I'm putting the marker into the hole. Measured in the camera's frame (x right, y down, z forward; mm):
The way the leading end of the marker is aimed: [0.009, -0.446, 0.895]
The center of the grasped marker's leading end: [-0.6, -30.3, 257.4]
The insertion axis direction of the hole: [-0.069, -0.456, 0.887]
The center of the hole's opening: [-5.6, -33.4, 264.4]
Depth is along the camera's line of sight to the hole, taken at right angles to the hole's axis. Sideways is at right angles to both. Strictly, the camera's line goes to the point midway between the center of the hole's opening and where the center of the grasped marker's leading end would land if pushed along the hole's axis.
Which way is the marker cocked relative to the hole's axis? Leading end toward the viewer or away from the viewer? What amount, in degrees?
1° away

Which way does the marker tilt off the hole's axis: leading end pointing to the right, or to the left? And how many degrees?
4° right

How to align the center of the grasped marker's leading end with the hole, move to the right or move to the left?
left
